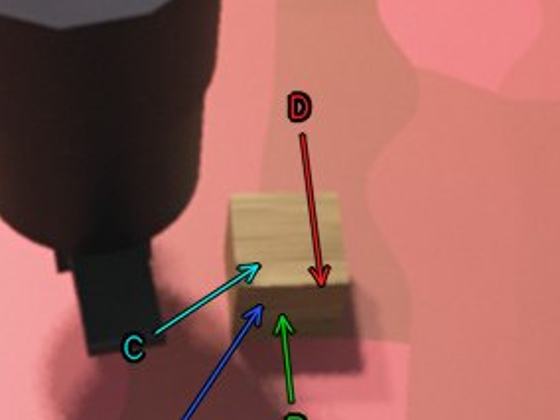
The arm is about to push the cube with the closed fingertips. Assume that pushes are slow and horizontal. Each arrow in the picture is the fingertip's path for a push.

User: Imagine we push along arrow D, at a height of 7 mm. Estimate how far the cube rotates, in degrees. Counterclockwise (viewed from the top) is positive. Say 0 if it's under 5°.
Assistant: -43
